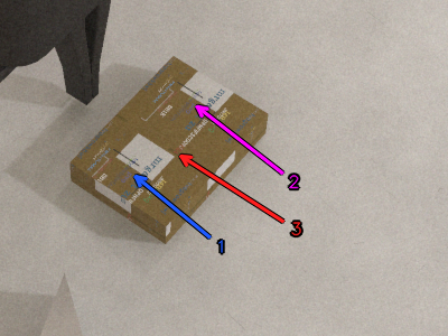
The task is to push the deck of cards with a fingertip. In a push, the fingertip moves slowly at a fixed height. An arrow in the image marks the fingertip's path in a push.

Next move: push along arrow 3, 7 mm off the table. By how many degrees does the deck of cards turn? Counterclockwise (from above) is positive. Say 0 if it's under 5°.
0
